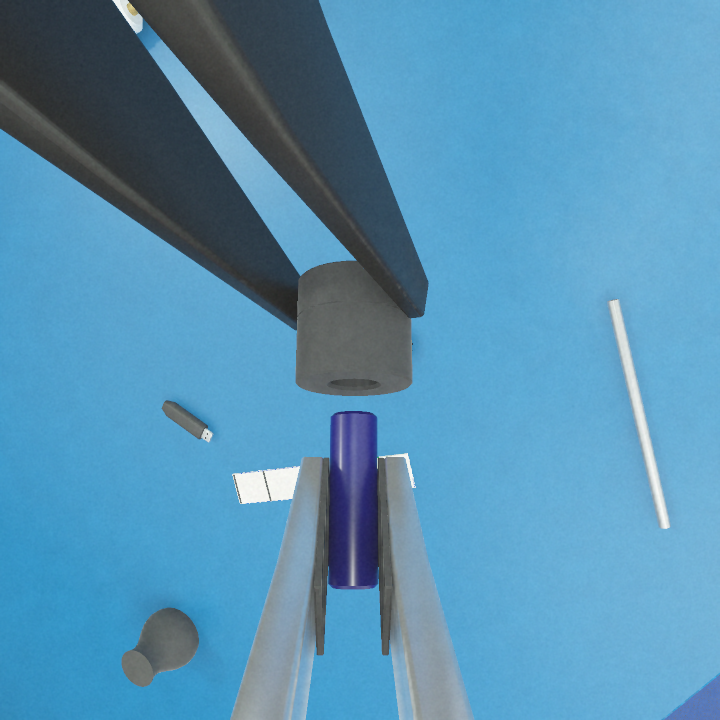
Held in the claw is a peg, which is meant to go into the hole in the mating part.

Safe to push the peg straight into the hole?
Yes. It's lined up and straight, so guide it straight in.
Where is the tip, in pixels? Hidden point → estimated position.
(353, 414)
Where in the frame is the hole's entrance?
(354, 384)
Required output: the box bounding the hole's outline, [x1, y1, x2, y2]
[330, 379, 377, 389]
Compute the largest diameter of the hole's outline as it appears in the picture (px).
48
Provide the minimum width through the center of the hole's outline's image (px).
10
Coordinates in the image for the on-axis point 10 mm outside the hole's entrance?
(353, 430)
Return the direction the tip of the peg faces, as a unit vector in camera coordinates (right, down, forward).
[0.00, -0.97, 0.26]
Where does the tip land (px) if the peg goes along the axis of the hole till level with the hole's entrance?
(354, 385)
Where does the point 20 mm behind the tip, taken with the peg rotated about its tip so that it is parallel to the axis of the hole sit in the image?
(353, 509)
